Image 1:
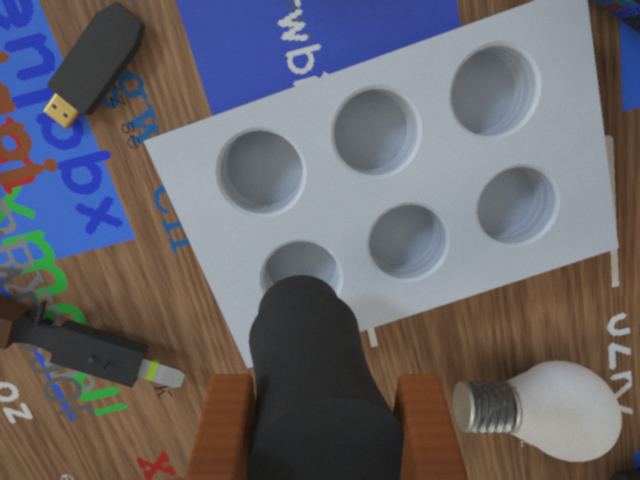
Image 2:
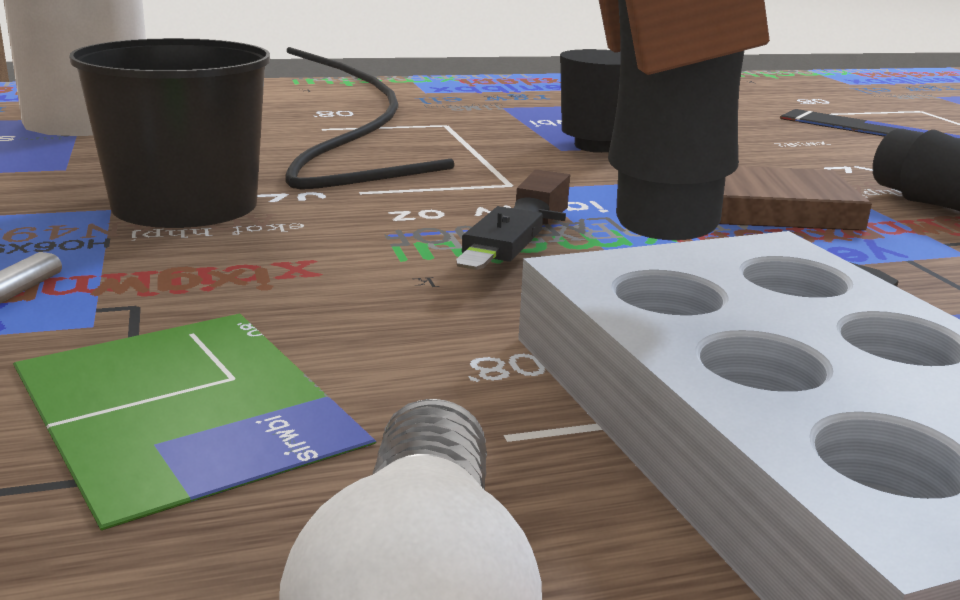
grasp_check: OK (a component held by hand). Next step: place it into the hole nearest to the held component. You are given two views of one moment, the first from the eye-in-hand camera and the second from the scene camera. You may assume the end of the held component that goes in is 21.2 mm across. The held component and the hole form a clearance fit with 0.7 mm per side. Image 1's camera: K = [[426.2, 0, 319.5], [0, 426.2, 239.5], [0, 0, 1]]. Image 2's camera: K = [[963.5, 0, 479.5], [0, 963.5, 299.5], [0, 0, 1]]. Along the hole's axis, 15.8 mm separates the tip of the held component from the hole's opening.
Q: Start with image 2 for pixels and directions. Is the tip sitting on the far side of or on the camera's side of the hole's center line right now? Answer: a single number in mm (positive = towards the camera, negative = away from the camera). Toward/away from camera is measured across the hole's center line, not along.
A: -0.2

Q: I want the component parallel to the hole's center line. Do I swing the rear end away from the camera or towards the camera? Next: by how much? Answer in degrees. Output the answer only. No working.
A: away, 6.3°

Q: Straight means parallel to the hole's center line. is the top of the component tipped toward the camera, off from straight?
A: yes

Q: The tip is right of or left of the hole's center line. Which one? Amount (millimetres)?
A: left, 2.2 mm
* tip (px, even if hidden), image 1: [299, 310]
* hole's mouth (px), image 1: [301, 279]
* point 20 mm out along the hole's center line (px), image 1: [302, 310]
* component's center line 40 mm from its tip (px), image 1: [322, 428]
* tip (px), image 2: [667, 219]
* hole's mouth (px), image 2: [669, 291]
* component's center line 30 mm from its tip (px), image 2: [679, 75]
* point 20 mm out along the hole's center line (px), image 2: [681, 200]
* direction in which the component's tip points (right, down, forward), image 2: [0.02, 0.87, 0.49]
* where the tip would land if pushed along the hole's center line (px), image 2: [658, 289]
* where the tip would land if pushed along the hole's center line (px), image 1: [299, 285]
